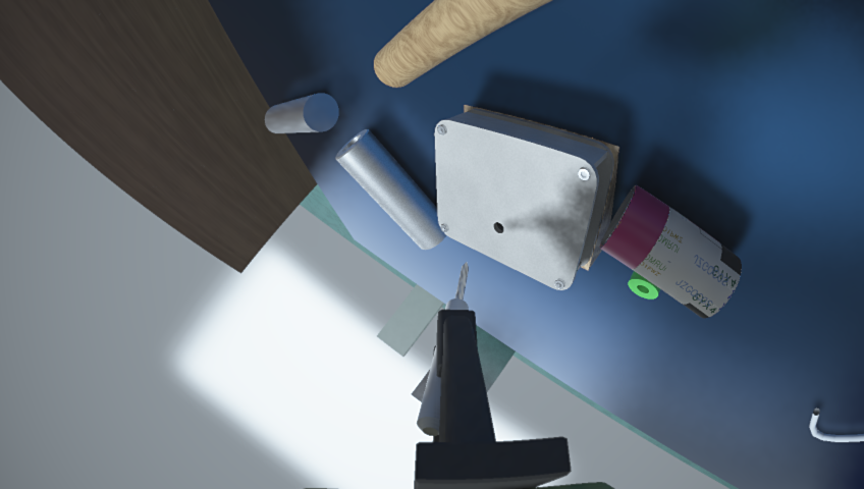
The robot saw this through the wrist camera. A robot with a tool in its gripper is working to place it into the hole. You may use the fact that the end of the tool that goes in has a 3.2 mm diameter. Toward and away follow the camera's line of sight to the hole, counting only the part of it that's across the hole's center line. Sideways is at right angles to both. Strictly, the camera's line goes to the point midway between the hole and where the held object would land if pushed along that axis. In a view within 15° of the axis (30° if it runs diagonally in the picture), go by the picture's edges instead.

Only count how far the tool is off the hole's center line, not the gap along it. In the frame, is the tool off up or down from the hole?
down

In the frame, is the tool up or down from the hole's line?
It's down from the line in the frame.

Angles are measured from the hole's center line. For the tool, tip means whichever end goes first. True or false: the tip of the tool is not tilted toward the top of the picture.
False

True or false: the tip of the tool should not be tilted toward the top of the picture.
True

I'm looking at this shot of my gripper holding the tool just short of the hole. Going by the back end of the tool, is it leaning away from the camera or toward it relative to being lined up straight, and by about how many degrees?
Toward the camera, 27.8°

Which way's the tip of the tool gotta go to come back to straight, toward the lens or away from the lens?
Toward
